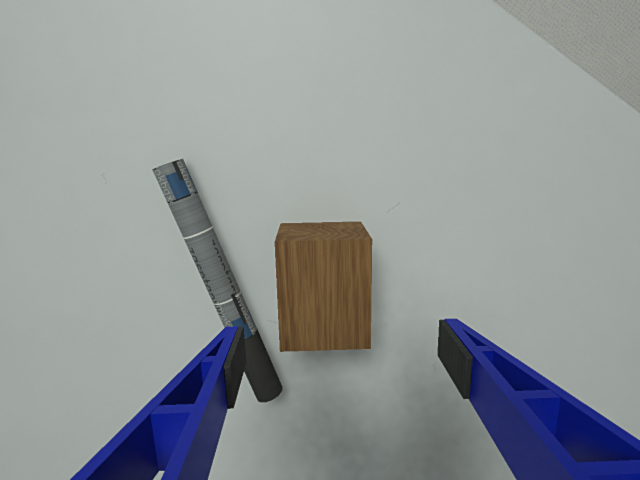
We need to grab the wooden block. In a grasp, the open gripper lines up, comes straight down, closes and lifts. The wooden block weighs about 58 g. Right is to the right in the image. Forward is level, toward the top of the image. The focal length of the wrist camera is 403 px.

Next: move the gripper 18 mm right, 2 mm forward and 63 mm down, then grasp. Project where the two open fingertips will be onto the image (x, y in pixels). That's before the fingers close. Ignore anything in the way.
[299, 279] and [435, 275]

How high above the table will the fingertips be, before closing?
20 mm

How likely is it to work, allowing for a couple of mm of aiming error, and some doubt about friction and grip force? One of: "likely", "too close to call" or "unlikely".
unlikely

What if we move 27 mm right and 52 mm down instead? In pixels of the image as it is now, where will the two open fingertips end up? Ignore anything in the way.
[317, 290] and [459, 286]

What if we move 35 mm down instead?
[257, 305] and [413, 300]

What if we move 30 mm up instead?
[229, 396] and [469, 386]

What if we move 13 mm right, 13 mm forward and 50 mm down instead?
[287, 267] and [433, 262]

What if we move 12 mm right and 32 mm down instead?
[283, 307] and [441, 302]

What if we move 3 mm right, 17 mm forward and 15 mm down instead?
[258, 285] and [437, 279]

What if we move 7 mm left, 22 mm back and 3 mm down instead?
[231, 394] and [414, 386]
